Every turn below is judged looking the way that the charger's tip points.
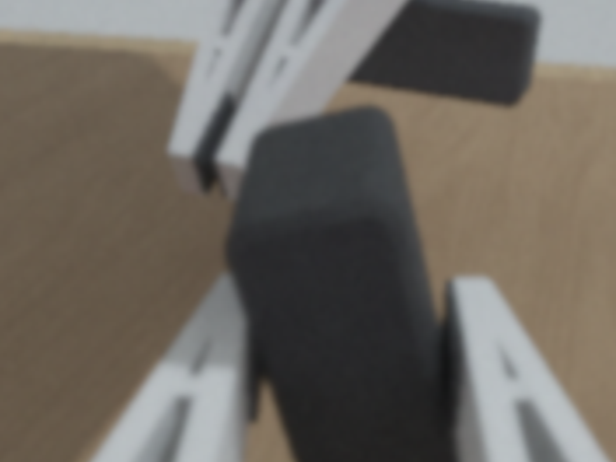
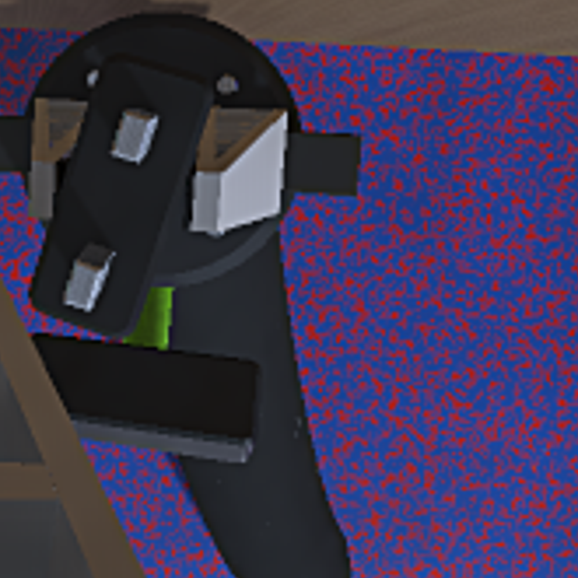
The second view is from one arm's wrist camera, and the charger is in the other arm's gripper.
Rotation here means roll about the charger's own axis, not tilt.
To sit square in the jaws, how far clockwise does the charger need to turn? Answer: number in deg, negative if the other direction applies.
14
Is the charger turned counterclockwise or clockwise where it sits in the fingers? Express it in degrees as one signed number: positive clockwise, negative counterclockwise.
-14
